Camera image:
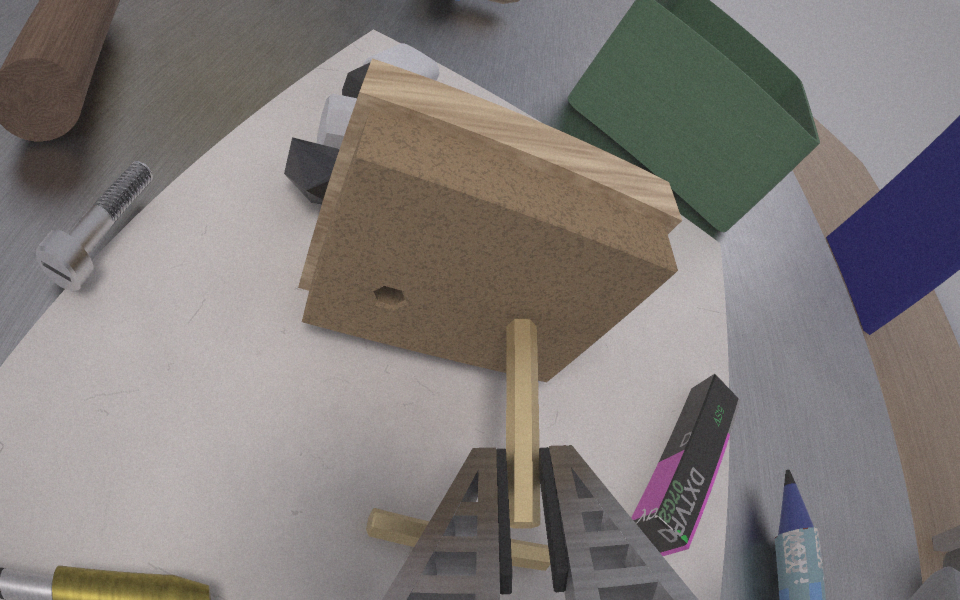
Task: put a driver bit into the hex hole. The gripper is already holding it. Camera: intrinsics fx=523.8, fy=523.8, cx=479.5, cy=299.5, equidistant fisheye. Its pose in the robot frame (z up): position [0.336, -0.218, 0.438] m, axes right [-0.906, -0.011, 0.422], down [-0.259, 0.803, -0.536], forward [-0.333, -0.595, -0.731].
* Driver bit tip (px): [521, 324]
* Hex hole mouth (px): [388, 298]
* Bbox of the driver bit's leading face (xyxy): [509, 318, 533, 330]
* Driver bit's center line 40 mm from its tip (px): [522, 501]
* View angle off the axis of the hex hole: 54°
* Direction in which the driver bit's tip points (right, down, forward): [0.03, -0.83, 0.56]
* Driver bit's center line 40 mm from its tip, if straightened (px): [527, 498]
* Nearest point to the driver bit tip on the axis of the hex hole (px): [388, 304]

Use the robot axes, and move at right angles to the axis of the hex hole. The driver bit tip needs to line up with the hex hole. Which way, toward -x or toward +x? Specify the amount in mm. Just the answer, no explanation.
+x, 29.7 mm

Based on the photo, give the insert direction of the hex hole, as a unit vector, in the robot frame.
[0.00, -1.00, 0.00]

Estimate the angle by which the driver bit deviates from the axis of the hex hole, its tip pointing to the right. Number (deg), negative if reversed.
1

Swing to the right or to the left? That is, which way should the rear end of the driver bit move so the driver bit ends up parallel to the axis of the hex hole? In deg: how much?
Right, 1°

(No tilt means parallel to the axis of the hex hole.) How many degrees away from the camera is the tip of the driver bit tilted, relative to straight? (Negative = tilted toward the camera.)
-3°

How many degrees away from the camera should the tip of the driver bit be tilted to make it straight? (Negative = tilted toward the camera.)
3°

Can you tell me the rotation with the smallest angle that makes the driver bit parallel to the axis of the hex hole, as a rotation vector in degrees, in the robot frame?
[3, 0, 0]

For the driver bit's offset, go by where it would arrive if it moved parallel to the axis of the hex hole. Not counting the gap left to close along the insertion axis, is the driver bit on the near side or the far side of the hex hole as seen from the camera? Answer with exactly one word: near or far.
far

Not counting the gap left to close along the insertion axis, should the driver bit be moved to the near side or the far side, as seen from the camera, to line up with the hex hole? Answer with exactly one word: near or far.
near

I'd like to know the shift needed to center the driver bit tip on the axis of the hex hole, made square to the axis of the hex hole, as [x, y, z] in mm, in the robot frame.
[29.7, 0.0, -5.7]
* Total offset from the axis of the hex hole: 30.2 mm
